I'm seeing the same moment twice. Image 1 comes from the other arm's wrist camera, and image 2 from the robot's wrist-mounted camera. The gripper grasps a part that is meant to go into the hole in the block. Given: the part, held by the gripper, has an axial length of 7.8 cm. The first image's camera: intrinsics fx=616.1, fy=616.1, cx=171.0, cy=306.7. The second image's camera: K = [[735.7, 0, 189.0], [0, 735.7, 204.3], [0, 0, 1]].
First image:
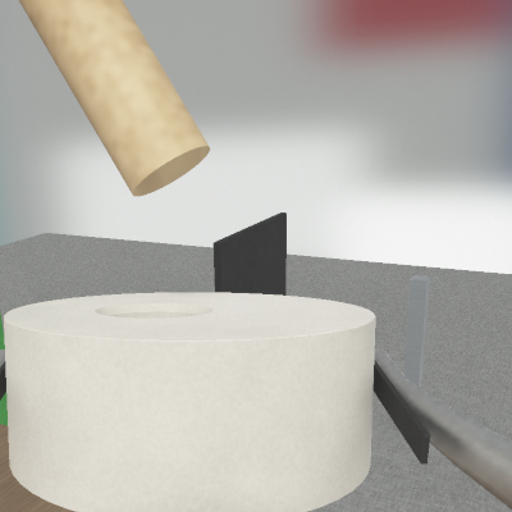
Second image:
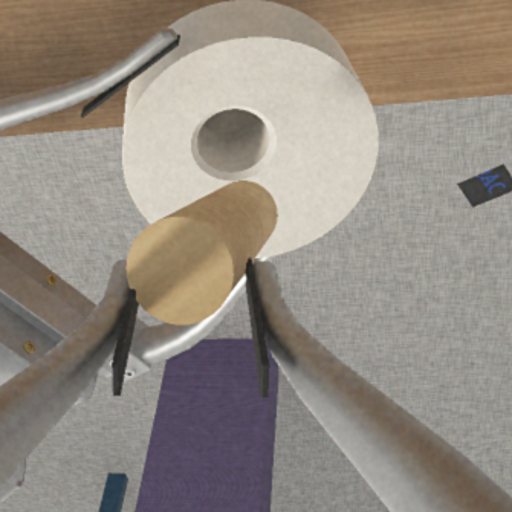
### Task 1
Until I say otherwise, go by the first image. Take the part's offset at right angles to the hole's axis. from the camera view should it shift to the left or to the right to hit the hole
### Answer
to the left
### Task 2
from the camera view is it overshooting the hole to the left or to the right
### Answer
to the right
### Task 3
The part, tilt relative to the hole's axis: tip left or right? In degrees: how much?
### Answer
30° right
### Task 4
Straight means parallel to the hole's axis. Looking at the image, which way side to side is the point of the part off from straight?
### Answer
Right
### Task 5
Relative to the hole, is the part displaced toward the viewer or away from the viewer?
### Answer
Toward the viewer
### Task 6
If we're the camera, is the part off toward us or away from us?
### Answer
toward us
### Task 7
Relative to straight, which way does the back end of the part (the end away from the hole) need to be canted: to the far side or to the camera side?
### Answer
Camera side
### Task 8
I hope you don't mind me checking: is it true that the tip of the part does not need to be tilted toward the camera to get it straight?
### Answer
Yes
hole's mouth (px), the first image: (154, 309)
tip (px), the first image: (171, 172)
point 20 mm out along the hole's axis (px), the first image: (153, 218)
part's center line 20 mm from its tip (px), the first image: (123, 90)
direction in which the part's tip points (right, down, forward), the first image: [0.50, 0.86, -0.03]
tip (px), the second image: (243, 214)
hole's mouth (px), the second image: (233, 144)
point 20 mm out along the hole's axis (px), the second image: (240, 179)
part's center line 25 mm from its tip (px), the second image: (228, 227)
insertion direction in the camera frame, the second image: [-0.04, -0.56, 0.83]
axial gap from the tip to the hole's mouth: 29.4 mm
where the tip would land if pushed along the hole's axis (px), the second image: (233, 159)
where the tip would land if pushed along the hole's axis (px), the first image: (172, 311)
